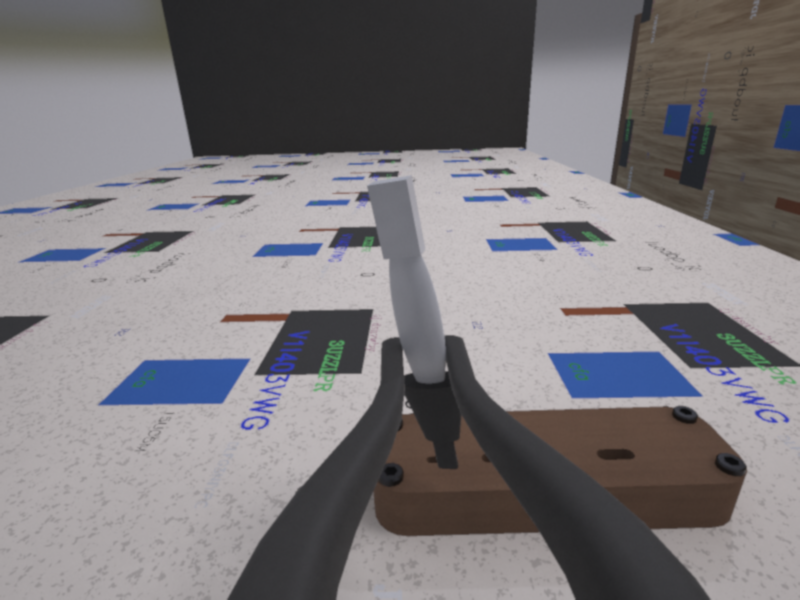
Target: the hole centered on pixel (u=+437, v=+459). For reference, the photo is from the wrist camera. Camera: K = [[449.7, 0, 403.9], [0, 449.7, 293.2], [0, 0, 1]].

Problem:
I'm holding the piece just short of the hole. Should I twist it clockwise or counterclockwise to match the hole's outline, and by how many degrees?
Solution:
Counterclockwise, 16 degrees.
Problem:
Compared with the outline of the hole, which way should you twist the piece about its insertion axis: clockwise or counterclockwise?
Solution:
Twist it counterclockwise.
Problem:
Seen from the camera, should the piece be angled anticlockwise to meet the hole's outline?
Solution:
Yes
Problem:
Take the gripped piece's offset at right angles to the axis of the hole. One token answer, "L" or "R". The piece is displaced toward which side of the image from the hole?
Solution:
R
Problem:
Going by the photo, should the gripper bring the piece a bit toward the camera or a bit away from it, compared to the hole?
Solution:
A bit away from the camera, 10.6 mm.
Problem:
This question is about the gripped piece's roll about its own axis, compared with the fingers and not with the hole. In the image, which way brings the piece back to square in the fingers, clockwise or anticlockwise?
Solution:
anticlockwise
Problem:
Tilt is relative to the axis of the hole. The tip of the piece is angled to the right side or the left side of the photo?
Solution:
It is angled to the right side.
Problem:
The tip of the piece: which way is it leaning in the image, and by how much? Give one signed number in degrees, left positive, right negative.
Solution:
-9°
